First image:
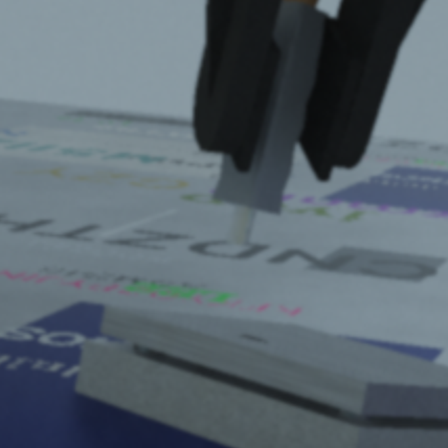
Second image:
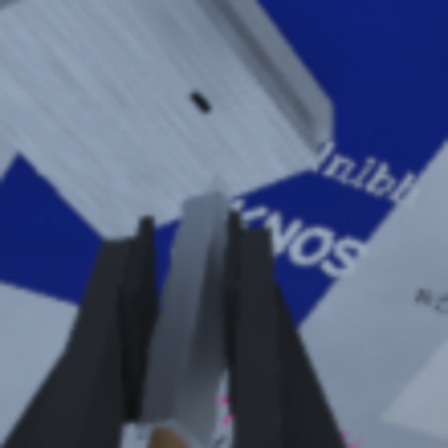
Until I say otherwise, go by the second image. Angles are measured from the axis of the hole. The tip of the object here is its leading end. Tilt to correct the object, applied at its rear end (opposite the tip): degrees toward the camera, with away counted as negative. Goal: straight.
3°
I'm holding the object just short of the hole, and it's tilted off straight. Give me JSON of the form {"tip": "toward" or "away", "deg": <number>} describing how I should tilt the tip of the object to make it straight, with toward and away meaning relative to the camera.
{"tip": "away", "deg": 3}
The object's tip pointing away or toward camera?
toward
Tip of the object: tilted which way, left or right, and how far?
4° to the right
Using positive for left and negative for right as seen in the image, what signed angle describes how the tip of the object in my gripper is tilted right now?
-4°
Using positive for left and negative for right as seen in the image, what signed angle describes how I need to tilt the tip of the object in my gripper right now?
4°
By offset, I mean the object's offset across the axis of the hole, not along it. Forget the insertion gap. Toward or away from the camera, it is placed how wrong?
Too far away from the camera
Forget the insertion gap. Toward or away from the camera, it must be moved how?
Toward the camera
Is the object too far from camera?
Yes
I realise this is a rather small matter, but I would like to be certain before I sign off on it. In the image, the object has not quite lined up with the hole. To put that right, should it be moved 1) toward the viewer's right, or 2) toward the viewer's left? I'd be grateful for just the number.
2
